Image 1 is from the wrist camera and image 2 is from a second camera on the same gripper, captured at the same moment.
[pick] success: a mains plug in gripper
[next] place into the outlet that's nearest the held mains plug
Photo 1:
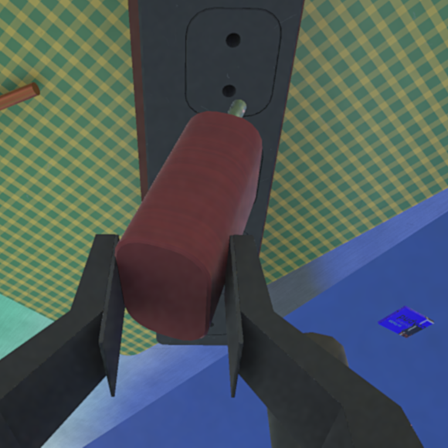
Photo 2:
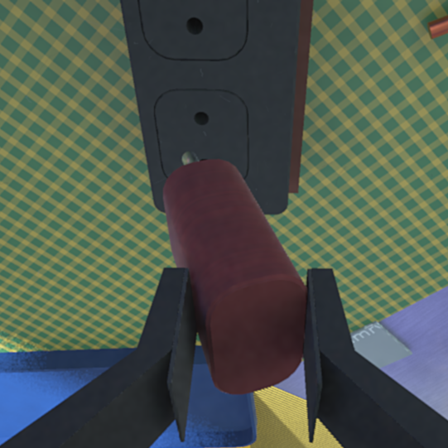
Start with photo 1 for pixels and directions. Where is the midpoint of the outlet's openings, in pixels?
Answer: (231, 66)

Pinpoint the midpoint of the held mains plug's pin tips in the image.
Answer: (237, 131)

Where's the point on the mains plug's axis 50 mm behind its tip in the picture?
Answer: (184, 248)

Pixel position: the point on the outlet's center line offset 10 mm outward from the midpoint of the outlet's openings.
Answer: (233, 80)

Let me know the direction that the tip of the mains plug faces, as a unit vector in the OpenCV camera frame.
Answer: [0.33, -0.69, 0.65]

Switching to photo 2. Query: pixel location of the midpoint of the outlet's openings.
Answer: (203, 142)

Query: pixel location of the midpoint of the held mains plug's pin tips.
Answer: (192, 184)

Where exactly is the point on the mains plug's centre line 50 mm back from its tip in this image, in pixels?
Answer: (239, 295)

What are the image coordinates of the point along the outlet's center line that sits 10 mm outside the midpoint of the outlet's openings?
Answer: (200, 157)

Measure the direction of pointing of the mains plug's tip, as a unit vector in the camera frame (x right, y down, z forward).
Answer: [-0.32, -0.61, 0.73]

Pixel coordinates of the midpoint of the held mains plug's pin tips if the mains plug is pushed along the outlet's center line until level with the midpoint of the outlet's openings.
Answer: (201, 129)

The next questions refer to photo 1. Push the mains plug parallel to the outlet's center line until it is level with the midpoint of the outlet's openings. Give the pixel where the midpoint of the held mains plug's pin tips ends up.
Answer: (230, 80)

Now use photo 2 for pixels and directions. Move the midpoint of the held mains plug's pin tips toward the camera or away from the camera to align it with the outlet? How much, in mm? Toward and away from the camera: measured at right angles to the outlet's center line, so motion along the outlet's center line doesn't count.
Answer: Away, 5 mm

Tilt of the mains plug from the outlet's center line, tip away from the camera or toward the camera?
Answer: Away

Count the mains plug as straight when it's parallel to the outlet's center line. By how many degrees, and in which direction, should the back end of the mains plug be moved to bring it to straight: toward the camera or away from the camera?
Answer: 8°, away from the camera

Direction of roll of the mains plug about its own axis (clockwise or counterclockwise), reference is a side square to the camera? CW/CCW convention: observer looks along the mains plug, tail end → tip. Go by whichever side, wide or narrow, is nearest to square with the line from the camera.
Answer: Clockwise

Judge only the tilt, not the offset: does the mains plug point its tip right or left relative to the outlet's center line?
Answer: Left

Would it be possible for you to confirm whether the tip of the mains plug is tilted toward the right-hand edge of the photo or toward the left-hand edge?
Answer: It is tilted toward the left-hand edge.
